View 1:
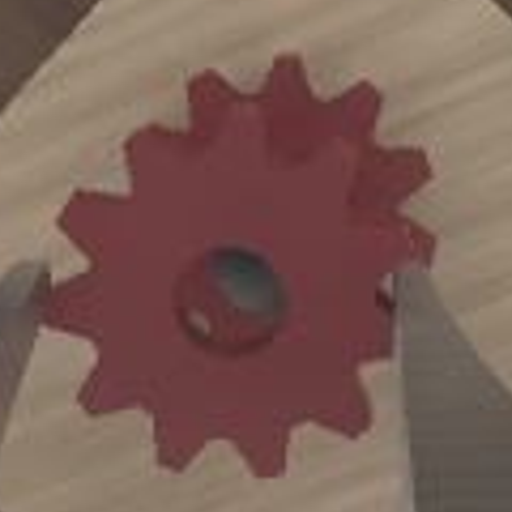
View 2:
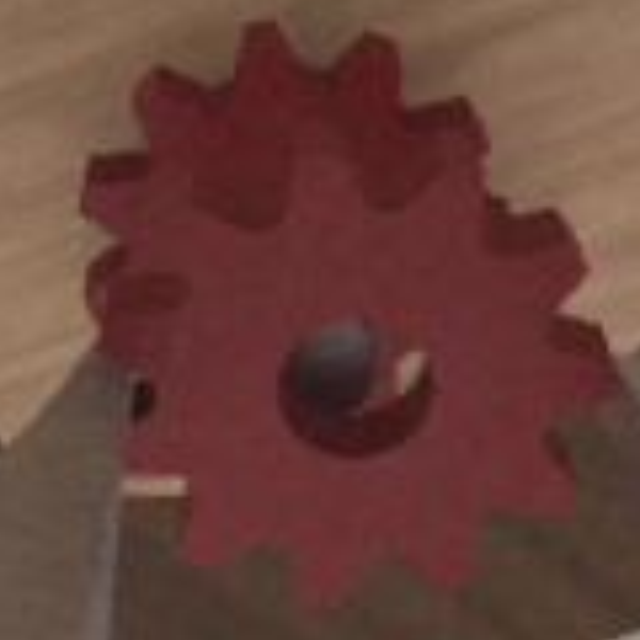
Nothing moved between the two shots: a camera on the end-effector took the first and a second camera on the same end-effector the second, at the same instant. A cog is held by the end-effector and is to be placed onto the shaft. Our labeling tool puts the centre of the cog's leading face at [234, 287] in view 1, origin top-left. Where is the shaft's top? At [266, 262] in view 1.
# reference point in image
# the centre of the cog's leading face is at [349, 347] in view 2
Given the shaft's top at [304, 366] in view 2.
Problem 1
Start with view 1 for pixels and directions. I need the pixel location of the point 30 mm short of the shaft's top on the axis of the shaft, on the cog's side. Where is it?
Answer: [250, 334]
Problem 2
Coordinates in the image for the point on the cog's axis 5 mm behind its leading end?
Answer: [231, 298]
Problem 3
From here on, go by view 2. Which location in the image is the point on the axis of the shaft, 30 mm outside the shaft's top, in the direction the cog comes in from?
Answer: [320, 578]
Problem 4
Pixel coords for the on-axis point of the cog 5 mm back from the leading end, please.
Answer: [353, 377]
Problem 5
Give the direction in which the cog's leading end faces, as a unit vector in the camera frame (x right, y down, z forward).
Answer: [-0.03, -0.36, 0.93]
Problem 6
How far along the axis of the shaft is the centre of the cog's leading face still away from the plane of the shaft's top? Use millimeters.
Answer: 1 mm
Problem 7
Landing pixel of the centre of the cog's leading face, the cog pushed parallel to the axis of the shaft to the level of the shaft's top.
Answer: [349, 340]
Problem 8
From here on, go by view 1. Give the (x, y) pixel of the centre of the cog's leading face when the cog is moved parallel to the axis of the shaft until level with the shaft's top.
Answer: [235, 284]
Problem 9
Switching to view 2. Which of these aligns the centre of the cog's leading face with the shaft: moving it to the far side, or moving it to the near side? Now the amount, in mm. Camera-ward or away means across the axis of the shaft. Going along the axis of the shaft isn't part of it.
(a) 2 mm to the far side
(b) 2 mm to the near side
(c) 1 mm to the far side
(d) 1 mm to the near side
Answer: a
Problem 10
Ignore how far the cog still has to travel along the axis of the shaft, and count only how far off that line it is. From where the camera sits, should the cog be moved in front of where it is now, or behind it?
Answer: behind
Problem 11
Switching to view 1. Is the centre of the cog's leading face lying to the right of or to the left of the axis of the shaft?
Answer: Left
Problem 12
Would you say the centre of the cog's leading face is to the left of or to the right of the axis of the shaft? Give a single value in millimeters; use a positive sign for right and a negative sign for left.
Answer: -4
